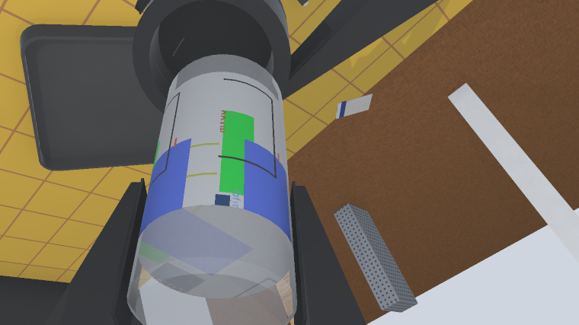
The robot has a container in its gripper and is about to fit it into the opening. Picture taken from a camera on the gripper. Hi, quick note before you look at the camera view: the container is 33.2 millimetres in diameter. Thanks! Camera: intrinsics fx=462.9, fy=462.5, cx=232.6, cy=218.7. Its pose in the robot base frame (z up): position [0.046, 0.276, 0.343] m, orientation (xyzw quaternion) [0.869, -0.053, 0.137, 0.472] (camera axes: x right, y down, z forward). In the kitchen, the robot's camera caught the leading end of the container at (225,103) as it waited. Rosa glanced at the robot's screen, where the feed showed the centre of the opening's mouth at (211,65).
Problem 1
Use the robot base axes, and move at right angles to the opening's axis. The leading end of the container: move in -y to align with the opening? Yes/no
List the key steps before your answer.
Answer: Move right ≈ -5.6 mm, along [0.93, -0.10, 0.36]
Move away from the camera ≈ -6.9 mm, along [-0.18, -0.96, 0.19]
y: -5.6 × -0.1 + -6.9 × -0.96 = 7.2 mm
Answer: No
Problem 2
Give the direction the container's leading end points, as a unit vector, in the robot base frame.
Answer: [0.32, -0.13, -0.94]
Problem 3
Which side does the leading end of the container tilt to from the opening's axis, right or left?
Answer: Left
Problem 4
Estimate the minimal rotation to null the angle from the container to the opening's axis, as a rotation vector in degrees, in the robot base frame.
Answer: [-6, -1, -2]
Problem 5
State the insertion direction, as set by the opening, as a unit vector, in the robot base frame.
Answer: [0.33, -0.25, -0.91]
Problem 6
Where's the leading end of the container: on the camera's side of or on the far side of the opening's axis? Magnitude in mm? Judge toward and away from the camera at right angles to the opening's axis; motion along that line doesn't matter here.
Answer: 6.9 mm to the far side
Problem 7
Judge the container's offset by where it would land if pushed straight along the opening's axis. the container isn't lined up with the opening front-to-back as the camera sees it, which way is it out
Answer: back, away from the camera
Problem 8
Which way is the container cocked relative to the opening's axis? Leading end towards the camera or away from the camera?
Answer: Towards
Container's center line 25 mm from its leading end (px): (221,160)
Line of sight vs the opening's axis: 24°
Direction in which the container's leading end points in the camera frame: [0.03, -0.76, 0.65]
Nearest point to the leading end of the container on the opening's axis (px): (209,77)
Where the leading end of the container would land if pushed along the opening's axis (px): (226,90)
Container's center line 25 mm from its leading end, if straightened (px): (219,151)
